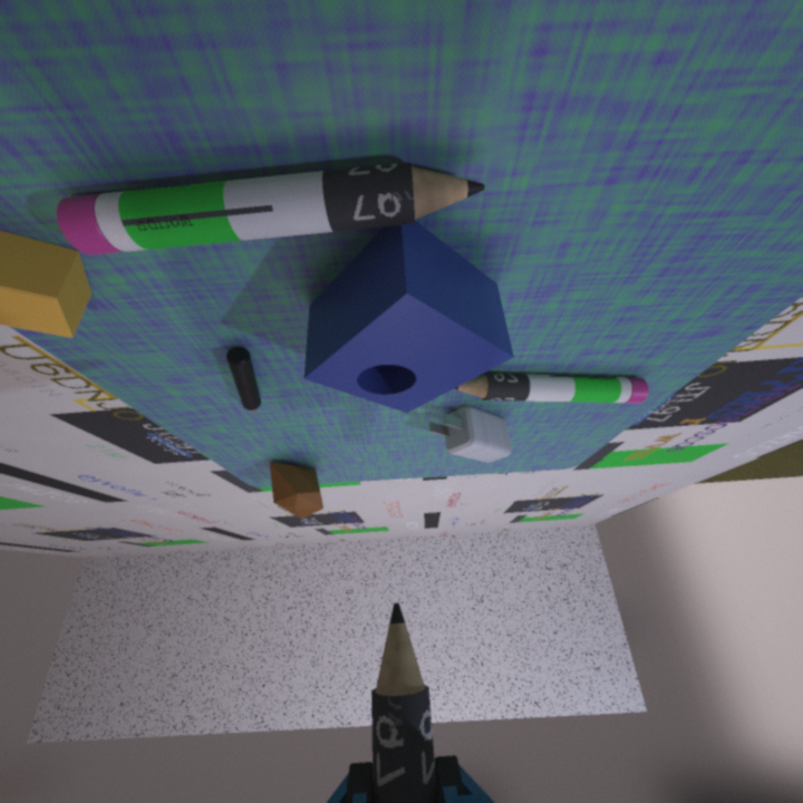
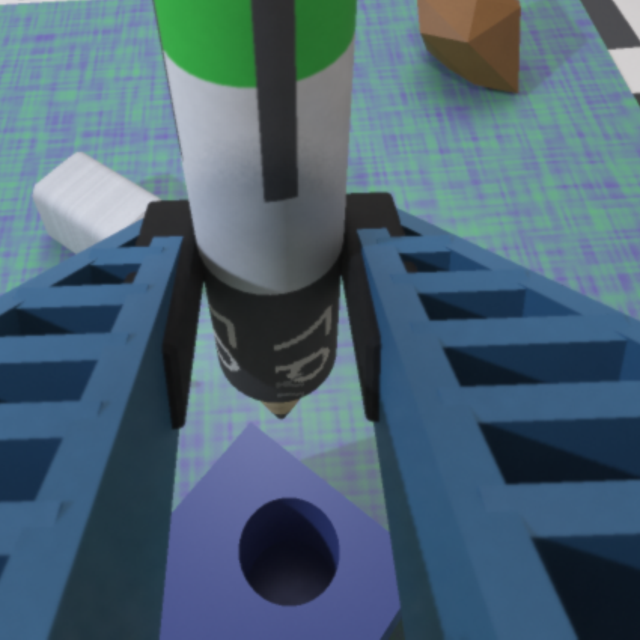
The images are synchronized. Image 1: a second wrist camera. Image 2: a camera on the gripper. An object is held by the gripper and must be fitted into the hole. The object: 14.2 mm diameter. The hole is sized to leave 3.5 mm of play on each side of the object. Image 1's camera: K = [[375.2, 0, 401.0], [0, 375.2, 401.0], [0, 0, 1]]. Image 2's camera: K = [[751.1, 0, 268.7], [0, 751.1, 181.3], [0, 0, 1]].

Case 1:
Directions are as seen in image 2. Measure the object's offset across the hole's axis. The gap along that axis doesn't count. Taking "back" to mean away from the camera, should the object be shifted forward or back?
back
